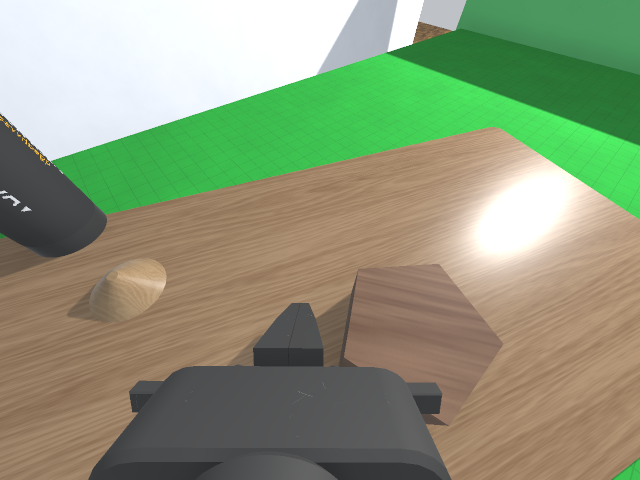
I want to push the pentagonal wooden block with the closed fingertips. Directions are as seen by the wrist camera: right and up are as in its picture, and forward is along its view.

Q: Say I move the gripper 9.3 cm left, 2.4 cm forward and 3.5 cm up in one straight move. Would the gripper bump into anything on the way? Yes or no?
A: No

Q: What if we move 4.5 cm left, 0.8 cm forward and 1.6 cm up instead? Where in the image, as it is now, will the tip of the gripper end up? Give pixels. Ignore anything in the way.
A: (235, 282)
